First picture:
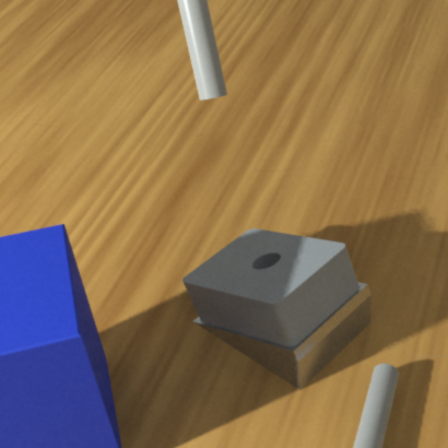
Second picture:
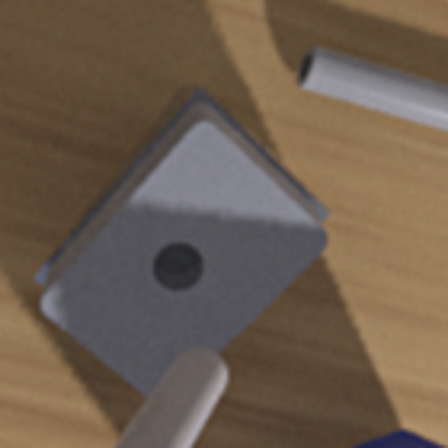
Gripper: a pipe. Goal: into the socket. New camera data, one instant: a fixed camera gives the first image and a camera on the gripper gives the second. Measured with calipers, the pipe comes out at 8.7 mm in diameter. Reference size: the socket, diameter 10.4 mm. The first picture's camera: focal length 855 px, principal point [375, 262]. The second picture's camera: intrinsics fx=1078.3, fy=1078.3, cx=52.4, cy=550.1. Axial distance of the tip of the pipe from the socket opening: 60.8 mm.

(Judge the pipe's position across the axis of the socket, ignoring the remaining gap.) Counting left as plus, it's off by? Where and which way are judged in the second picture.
-2 mm
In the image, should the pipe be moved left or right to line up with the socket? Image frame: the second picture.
Left
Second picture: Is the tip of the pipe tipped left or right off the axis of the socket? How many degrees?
right, 13.4 deg
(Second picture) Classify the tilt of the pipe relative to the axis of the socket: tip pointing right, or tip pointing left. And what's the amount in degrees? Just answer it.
right, 13.4 deg
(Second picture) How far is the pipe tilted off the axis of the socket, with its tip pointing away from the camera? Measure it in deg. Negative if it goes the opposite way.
7.9
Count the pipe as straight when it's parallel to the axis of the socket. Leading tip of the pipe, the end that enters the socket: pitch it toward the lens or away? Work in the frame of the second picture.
Toward the lens
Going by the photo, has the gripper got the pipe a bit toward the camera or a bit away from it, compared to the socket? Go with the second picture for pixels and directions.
A bit toward the camera, 4 mm.
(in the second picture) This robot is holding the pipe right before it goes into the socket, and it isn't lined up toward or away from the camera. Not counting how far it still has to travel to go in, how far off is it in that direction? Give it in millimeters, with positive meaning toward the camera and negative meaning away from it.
+4 mm
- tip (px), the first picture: [213, 97]
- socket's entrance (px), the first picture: [266, 260]
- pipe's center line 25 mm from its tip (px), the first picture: [195, 14]
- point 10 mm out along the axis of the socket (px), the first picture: [256, 236]
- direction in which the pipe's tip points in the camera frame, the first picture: [0.17, 0.95, 0.26]
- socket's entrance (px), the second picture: [178, 267]
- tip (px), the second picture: [199, 374]
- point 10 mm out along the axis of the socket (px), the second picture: [179, 284]
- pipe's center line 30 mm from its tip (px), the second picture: [154, 444]
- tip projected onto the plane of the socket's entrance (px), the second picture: [187, 247]
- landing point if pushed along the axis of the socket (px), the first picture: [277, 260]
